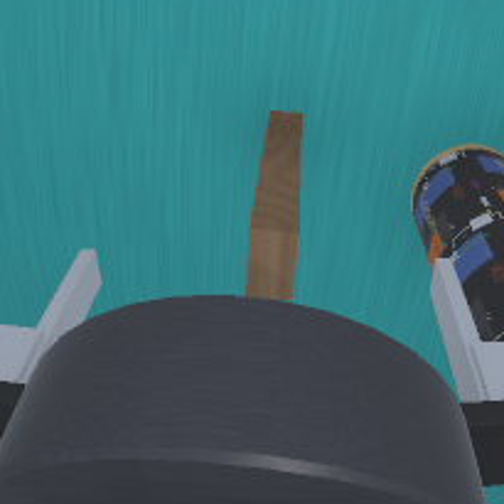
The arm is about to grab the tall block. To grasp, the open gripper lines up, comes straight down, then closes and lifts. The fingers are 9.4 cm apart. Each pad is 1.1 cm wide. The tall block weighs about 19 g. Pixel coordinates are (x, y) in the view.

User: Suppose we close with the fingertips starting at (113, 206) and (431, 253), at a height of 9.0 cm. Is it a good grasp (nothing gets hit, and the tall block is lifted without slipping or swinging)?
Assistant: Yes
